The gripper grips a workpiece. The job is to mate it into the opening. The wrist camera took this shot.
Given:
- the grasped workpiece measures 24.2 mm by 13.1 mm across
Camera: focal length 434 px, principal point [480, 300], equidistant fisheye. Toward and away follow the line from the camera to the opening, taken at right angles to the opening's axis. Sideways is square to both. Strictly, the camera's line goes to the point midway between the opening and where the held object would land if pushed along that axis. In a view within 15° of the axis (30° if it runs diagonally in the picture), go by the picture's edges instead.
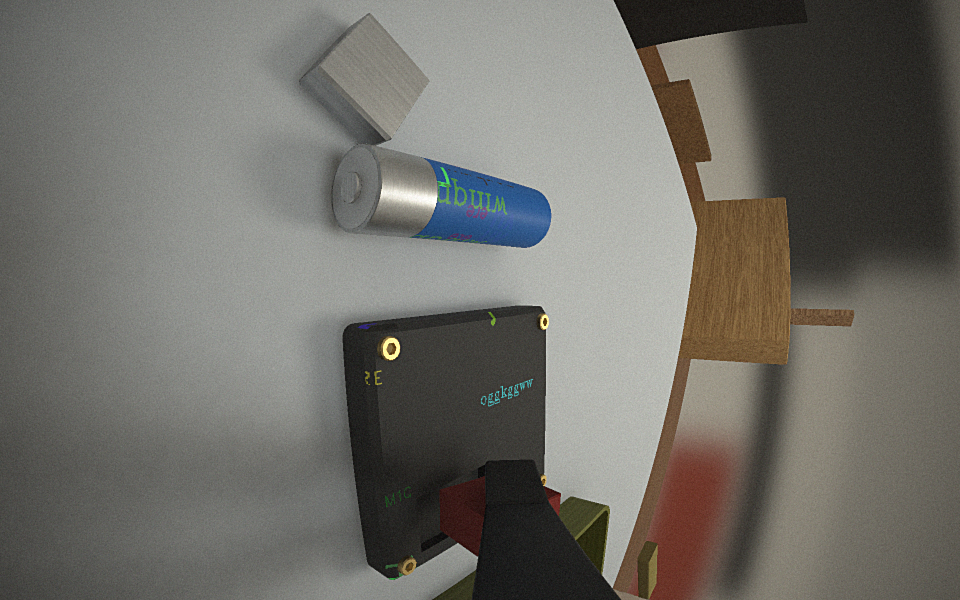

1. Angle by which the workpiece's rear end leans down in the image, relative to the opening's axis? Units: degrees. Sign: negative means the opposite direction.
7
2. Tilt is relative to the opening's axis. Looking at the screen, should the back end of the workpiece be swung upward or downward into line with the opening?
upward
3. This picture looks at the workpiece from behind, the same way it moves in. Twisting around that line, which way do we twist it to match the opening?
Counterclockwise.
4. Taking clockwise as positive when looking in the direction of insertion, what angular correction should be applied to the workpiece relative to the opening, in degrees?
-3°
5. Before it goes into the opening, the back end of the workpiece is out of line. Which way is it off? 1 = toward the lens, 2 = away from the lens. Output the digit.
1
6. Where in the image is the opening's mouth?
[455, 507]
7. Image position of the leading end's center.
[473, 498]
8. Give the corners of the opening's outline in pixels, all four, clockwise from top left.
[416, 498], [486, 463], [487, 513], [421, 552]
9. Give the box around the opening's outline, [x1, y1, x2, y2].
[416, 463, 487, 552]
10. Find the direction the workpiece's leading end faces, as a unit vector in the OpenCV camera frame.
[-0.63, -0.03, 0.78]
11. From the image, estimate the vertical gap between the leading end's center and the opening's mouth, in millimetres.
7.1
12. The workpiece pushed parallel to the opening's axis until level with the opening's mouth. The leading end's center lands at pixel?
[455, 491]
